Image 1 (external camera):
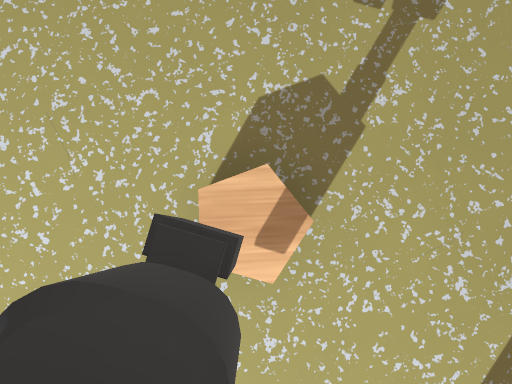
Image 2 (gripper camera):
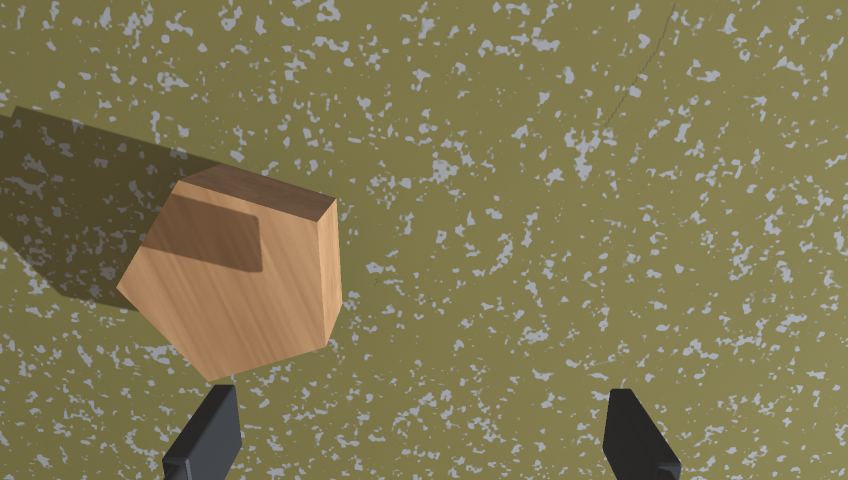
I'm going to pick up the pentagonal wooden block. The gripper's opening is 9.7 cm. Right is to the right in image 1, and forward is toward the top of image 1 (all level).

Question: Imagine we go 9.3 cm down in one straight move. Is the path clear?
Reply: No
